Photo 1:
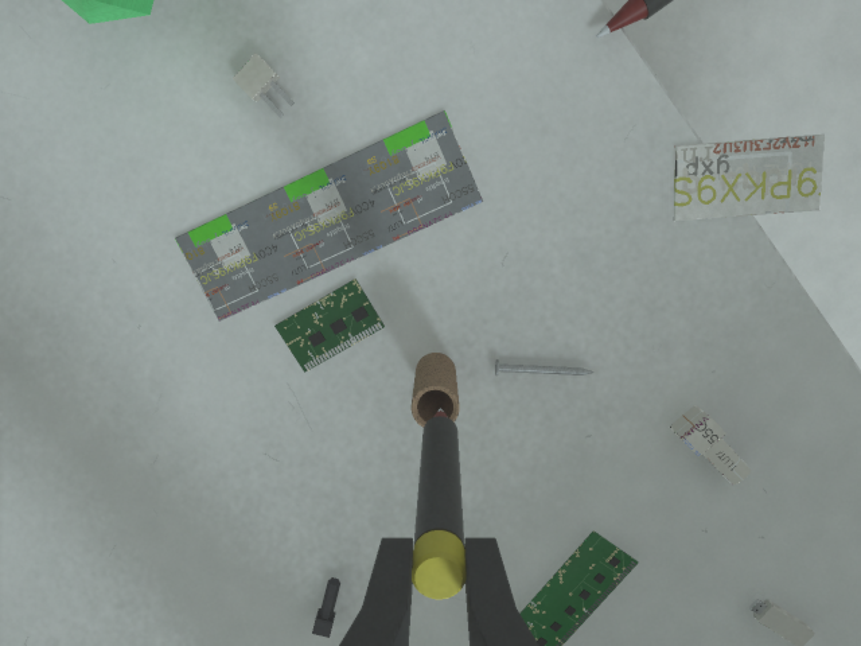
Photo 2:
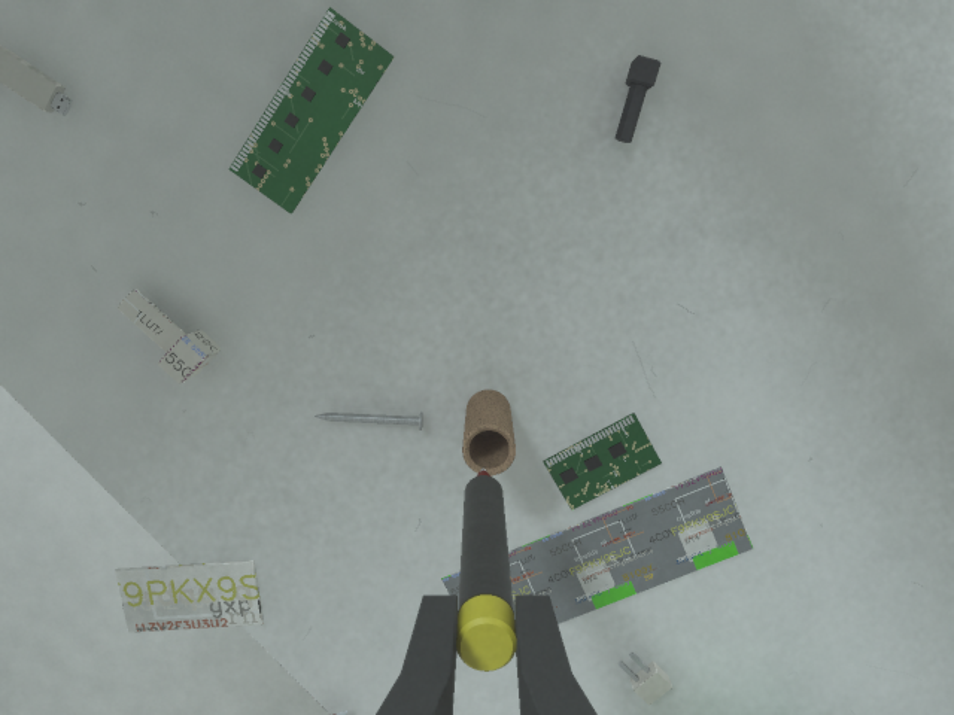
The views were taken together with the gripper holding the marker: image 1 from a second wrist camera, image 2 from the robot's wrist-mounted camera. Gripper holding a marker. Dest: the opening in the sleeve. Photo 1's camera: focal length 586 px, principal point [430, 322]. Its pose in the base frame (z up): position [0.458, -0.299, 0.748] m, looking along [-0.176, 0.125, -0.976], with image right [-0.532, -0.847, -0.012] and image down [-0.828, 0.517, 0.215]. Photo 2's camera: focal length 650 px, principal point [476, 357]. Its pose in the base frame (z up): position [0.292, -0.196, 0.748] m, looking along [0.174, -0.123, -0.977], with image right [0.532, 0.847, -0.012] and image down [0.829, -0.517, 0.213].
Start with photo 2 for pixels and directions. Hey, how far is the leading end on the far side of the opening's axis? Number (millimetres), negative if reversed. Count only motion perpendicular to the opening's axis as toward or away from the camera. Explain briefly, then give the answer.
Photo 2: leading end at [483, 469], opening at [489, 451]
Photo 1: leading end at [440, 410], opening at [435, 408]
Let g be the gap along the axis, d the offset away from photo 2's camera, and s the offset to the right in photo 2
s ≈ -2.5 mm
In photo 2 it looks 7.5 mm out along the axis: 0.35 g + 0.94 d + 0.01 s = 7.5
In photo 1 it looks 0.7 mm out along the axis: 0.35 g - 0.94 d + 0.02 s = 0.7
Solving: g = 11.8 mm, d = 3.6 mm
So: 3.6

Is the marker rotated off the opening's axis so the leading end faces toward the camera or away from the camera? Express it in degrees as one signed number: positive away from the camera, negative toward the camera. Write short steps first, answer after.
If it were straight, the marker would be seen about 22° from end-on
It's seen about 21° from end-on
Its tail end leans 22 - 21 = 1° toward the camera, so its leading end points away from the camera
So: 1
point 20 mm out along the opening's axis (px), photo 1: [435, 424]
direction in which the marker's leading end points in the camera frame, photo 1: [0.02, -0.24, 0.97]
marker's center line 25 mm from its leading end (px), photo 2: [483, 494]
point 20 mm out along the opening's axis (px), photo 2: [489, 469]
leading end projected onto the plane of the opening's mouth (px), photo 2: [483, 459]
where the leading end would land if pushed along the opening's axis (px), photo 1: [440, 400]
